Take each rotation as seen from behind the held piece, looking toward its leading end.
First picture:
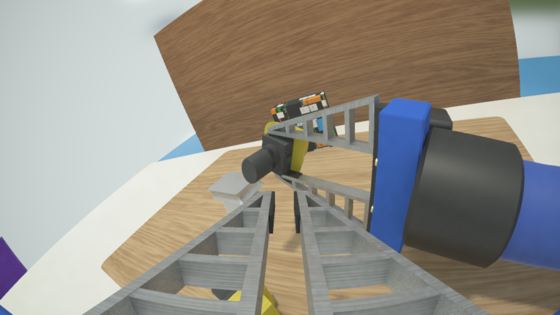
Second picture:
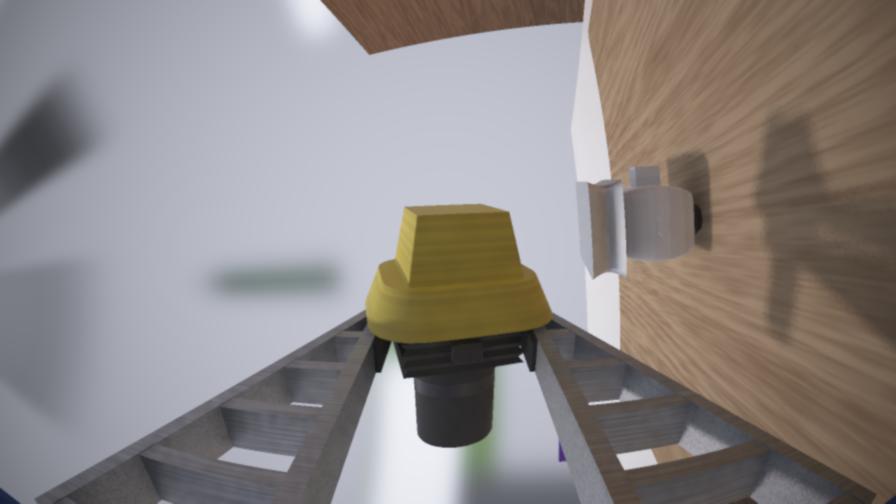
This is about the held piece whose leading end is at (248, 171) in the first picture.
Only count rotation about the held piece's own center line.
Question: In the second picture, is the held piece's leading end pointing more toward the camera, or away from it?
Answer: away

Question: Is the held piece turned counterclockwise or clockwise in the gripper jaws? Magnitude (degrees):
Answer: counterclockwise, 15 degrees
